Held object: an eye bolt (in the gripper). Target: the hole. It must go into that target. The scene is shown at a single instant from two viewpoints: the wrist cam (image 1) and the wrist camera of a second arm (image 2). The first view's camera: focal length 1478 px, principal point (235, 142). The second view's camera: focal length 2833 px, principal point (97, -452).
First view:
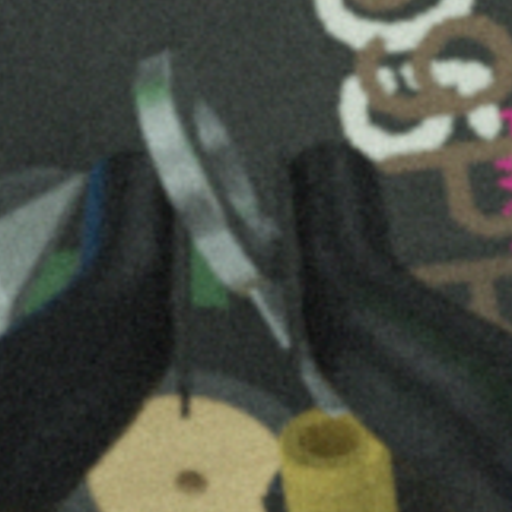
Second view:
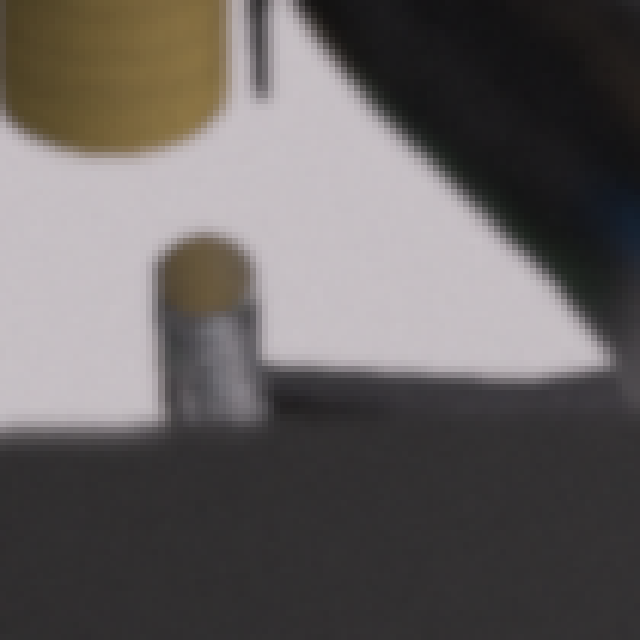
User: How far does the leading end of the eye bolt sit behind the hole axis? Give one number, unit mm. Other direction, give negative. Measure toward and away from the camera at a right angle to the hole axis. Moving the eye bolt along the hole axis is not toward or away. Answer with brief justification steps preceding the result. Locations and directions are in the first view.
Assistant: The first view: tip at (344, 397), hole at (331, 436)
The second view: tip at (204, 273), hole at (111, 98)
Let g be the gap along the axis, d the offset away from the first view's camera, and s the offset to the right in the first view
s ≈ 1.8 mm
In the first view it looks 3.3 mm out along the axis: 0.79 g + 0.61 d = 3.3
In the second view it looks 4.1 mm across the axis (right is positive): -0.99 d - 0.13 s = 4.1
Solving: g = 7.6 mm, d = -4.4 mm
So: -4.4
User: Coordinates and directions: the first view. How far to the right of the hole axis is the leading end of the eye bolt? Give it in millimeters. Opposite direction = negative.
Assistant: 1.8
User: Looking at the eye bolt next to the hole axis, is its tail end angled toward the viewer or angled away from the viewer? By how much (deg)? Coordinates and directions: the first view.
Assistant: 0°
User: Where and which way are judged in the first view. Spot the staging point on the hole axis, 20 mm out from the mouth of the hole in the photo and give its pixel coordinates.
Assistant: (304, 261)
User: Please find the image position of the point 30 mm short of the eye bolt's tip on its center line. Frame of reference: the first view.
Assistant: (192, 139)
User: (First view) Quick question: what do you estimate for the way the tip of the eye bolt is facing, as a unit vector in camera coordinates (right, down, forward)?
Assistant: [0.45, 0.79, 0.41]
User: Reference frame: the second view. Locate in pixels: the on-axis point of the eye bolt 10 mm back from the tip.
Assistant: (212, 405)
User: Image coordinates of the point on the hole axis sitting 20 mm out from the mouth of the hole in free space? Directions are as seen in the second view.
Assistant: (116, 467)
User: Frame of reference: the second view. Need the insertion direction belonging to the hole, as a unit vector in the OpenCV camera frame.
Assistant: [-0.01, -0.94, -0.35]
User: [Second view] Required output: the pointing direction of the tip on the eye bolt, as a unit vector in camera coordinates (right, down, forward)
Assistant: [-0.06, -0.78, -0.62]
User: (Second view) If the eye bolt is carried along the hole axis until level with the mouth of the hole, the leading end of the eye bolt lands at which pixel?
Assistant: (204, 126)
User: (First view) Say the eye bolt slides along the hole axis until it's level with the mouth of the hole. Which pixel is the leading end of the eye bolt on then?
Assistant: (354, 462)
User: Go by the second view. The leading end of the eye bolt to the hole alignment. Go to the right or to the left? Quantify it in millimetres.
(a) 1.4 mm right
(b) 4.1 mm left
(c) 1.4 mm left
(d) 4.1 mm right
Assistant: b
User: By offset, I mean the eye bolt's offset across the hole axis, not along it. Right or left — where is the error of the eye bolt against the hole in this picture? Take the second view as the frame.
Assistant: Right
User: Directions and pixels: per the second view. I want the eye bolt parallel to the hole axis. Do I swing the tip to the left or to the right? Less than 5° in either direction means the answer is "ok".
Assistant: ok
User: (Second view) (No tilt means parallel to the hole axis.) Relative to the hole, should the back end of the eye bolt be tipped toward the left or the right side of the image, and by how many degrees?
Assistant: Toward the left side, 2 degrees
